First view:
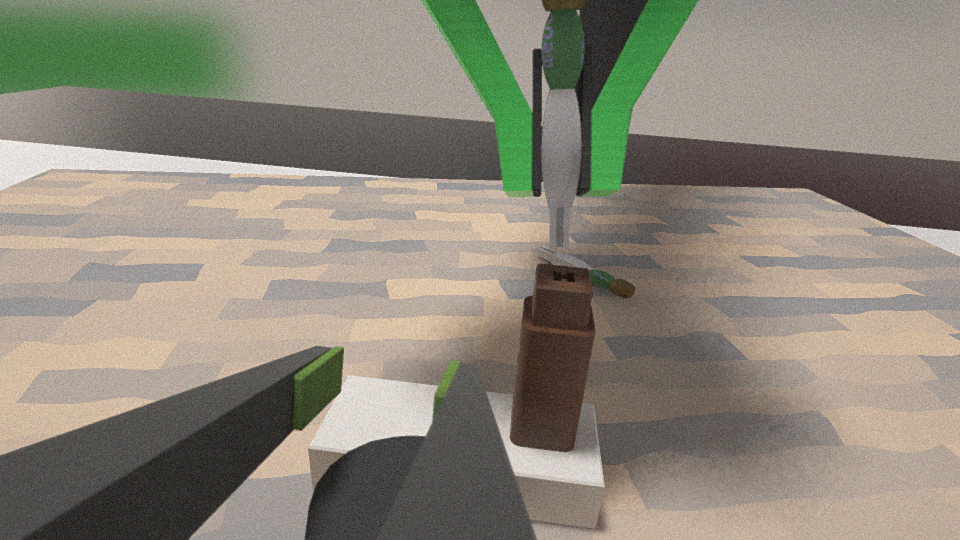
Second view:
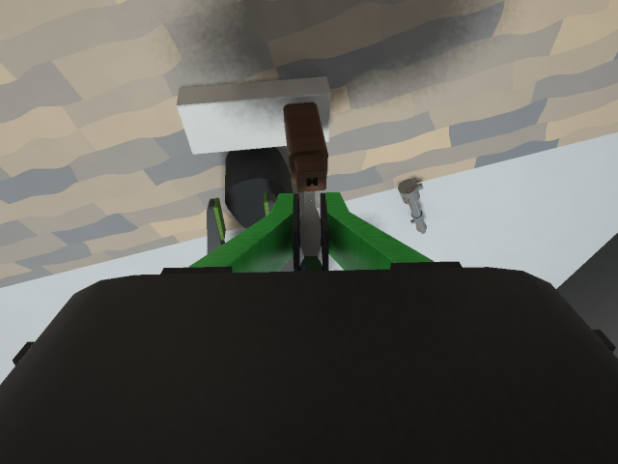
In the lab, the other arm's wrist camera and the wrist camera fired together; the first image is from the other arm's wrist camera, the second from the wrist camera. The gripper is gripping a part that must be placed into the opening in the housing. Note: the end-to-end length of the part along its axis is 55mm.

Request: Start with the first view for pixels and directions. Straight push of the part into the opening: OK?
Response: No. Swing the part's rear end 6° right and 3° towards the camera, pivoting on its tip. Shift the part 2.0 mm right. Then push it straight in.
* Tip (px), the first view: [559, 245]
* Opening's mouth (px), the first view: [563, 276]
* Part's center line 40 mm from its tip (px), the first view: [562, 45]
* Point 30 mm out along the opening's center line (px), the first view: [583, 141]
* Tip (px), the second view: [309, 194]
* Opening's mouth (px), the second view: [312, 181]
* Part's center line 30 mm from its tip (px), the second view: [310, 253]
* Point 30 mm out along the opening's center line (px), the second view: [322, 239]
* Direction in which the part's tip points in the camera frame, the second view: [-0.01, -0.75, 0.66]
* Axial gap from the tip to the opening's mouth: 7.2 mm
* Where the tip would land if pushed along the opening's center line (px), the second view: [307, 182]
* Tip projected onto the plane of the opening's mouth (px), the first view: [554, 275]

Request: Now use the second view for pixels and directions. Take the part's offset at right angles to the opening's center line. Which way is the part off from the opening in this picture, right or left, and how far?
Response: Left, 2.0 mm

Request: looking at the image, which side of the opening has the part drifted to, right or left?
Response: left
